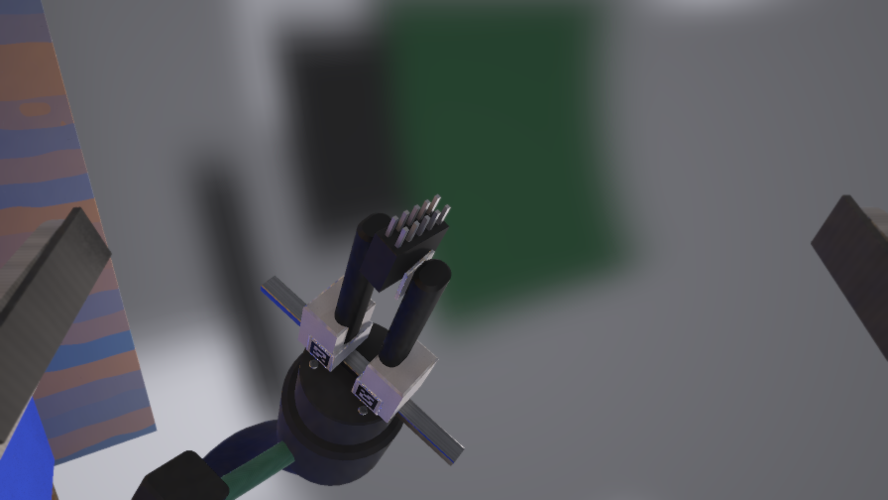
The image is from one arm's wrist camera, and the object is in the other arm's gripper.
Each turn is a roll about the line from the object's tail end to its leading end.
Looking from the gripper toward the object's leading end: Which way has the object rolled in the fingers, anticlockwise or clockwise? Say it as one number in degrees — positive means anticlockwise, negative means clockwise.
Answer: 7
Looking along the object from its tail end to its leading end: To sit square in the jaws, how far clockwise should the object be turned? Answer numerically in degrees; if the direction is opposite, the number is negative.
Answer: 7
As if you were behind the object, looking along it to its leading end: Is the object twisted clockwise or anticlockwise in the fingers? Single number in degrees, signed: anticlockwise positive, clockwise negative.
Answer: 7
